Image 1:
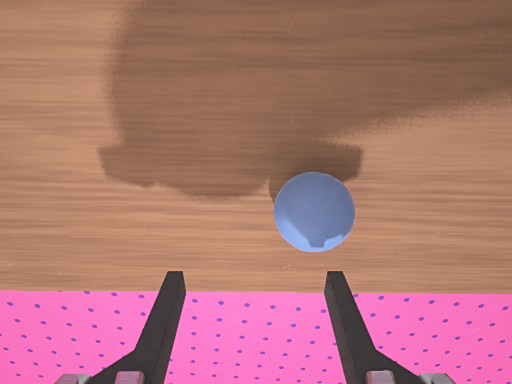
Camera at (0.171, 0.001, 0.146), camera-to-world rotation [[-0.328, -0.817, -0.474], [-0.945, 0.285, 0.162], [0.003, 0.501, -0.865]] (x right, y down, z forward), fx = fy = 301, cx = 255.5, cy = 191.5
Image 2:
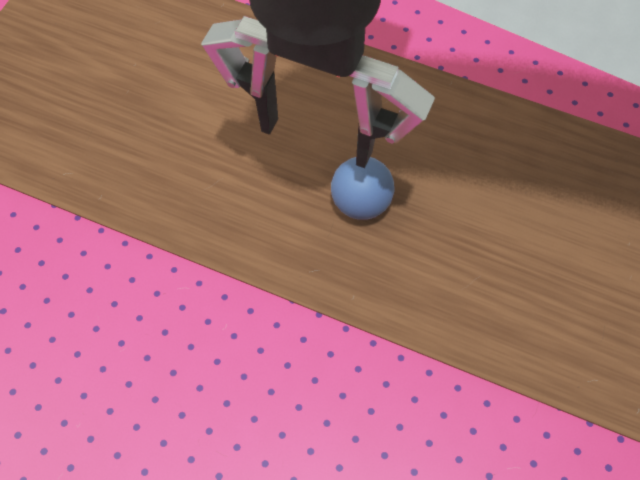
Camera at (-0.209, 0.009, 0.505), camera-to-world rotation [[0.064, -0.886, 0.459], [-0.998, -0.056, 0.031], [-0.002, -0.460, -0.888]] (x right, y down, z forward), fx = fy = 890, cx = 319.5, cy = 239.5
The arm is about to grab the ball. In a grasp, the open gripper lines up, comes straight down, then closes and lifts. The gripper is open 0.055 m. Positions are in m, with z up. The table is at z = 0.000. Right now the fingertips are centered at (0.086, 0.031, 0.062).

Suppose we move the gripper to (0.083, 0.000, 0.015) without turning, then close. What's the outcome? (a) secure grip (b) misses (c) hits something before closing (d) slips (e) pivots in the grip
a

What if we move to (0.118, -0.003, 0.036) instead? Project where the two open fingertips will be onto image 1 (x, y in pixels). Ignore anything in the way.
(238, 159) and (376, 159)

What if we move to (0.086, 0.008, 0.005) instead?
(243, 192) and (344, 192)

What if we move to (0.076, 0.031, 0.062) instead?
(195, 299) and (330, 299)

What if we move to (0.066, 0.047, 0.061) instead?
(170, 321) and (296, 320)
